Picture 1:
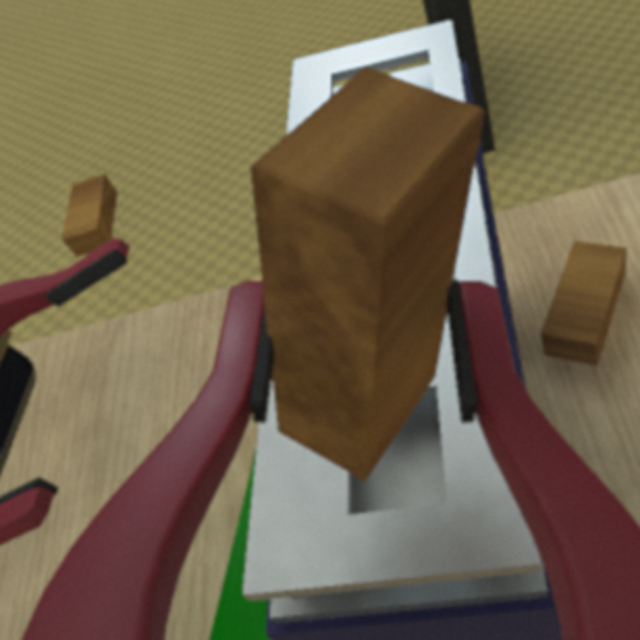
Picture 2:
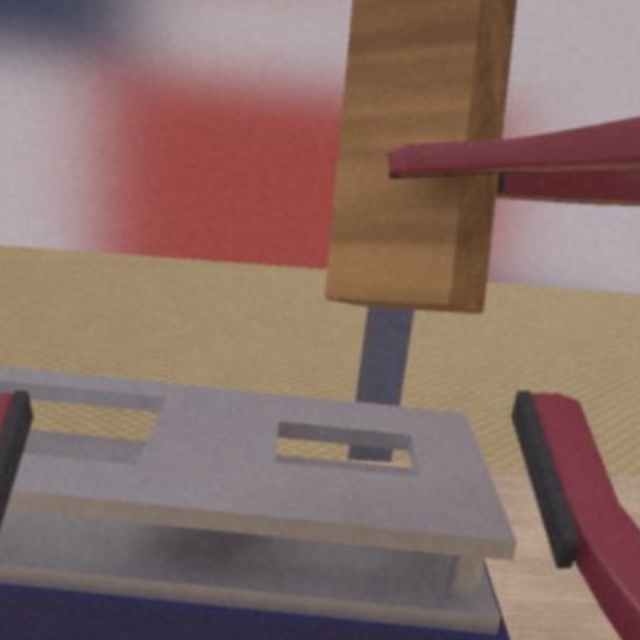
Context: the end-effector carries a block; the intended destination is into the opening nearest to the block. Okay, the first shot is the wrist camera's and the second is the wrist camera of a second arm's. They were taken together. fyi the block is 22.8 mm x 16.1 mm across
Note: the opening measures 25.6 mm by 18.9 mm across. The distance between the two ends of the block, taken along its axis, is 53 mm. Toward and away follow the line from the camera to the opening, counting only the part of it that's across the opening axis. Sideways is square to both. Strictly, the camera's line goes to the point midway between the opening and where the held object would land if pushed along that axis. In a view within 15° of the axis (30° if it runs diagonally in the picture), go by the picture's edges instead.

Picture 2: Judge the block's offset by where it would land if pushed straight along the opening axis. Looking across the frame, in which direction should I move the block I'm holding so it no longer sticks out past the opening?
To the left.
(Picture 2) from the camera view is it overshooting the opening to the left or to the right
to the right
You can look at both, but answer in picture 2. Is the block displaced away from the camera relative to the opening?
Yes
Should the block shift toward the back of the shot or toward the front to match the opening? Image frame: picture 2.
Toward the front
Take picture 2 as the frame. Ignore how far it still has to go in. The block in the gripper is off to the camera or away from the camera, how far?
Away from the camera, 1 mm.
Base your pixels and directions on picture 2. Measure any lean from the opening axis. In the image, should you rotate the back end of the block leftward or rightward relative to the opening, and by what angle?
Rightward, 2.4°
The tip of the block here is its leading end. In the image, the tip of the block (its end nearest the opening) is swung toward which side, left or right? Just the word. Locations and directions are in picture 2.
right
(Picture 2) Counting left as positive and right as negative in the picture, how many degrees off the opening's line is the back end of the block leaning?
2.4°
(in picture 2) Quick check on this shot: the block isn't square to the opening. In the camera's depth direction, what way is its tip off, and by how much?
Toward the camera, 17.1°
